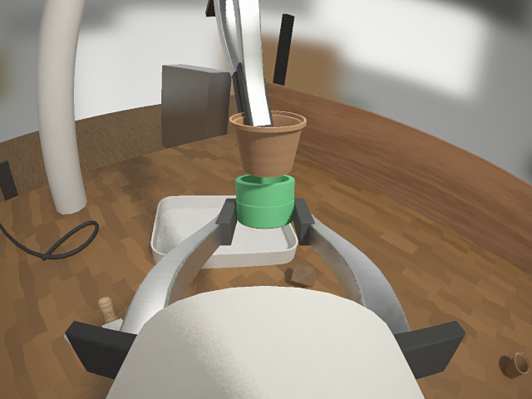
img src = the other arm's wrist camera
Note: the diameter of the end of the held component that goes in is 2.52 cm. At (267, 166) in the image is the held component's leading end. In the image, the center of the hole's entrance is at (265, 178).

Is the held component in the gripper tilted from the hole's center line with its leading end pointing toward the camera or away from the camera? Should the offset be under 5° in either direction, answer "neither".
away
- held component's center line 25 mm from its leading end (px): (267, 118)
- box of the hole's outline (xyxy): [240, 174, 289, 183]
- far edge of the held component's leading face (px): (267, 157)
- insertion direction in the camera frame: [0.01, 0.97, 0.25]
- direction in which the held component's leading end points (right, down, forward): [-0.01, 0.87, 0.49]
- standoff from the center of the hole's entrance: 8.5 mm
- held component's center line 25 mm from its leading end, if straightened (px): (266, 117)
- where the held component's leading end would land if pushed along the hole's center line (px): (267, 183)
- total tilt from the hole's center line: 15°
